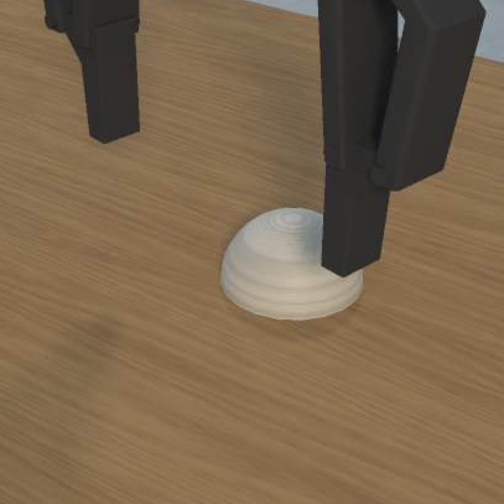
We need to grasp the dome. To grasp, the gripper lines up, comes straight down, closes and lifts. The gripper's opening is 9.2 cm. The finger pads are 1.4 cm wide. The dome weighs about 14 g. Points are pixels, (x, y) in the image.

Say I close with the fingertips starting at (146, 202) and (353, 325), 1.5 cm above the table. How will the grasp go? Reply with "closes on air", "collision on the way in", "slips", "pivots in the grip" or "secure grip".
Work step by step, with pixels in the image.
Way in: clear.
The fingers overlap it by 0.3 cm from their tips.
They meet a corner or a slope.
That's too steep for friction to hold.
Answer: slips
